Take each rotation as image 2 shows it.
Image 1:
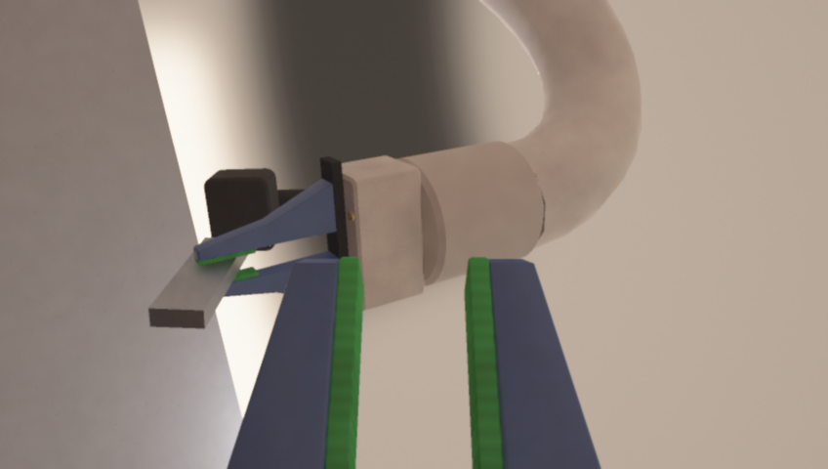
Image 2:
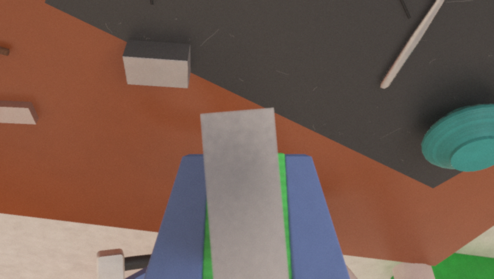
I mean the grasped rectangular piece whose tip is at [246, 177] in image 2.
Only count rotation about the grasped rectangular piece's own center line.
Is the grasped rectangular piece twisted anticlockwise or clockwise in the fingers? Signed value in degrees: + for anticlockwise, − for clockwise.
4.8

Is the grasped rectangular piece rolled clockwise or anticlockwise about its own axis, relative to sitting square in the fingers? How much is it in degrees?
4.8° anticlockwise
